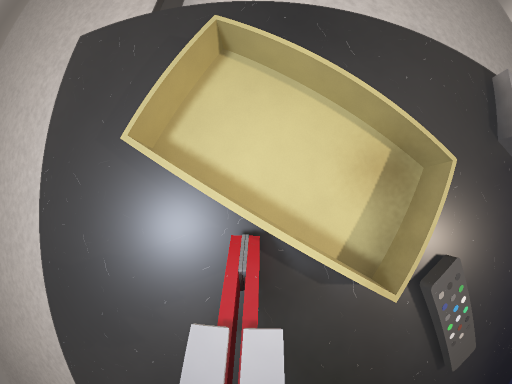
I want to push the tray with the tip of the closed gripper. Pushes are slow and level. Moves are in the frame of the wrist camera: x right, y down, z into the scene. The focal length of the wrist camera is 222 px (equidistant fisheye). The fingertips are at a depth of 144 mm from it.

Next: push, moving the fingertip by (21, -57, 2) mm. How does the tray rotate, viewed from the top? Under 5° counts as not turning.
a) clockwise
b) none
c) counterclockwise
a
